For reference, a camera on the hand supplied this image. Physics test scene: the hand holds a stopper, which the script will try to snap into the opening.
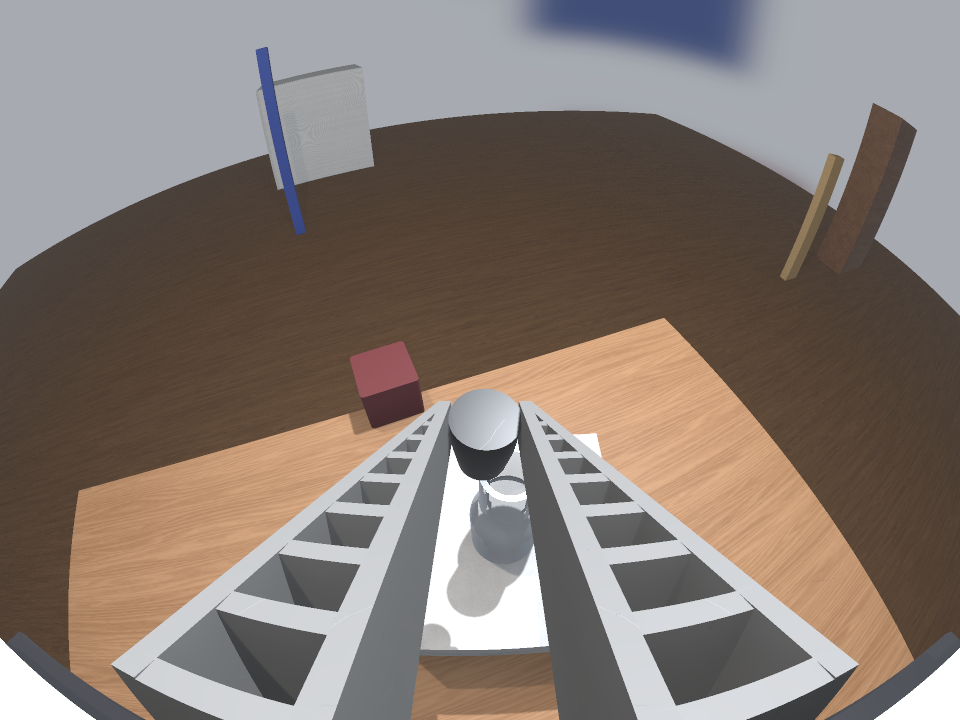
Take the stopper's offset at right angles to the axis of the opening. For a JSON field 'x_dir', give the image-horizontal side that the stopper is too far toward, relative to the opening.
left
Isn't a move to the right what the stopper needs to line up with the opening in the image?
Yes
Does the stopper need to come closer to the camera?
No.
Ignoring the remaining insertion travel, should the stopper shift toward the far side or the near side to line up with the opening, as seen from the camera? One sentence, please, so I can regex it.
It should shift toward the far side.
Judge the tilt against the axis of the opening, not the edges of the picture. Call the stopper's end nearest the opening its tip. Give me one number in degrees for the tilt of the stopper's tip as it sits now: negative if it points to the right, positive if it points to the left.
+3°
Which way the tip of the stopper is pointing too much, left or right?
It points too much to the left.
